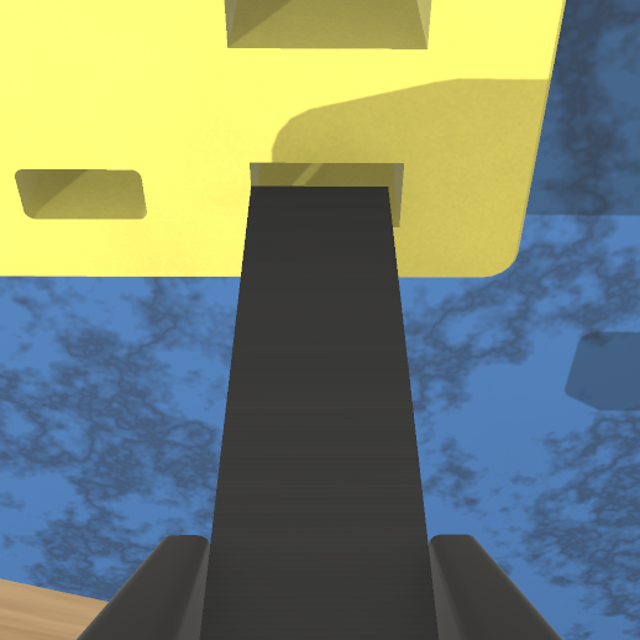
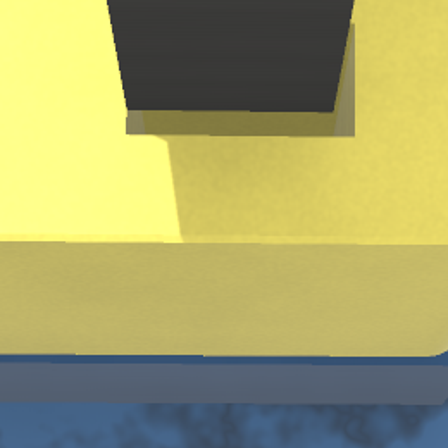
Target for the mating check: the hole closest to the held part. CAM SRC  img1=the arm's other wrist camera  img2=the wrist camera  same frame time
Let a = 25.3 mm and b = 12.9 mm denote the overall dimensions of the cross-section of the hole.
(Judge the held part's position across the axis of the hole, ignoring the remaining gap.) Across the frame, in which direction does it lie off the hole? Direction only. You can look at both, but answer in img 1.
left
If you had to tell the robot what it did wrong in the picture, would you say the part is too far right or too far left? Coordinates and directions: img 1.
I'd say it's too far left.
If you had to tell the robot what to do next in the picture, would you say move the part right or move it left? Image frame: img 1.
I'd say move it right.
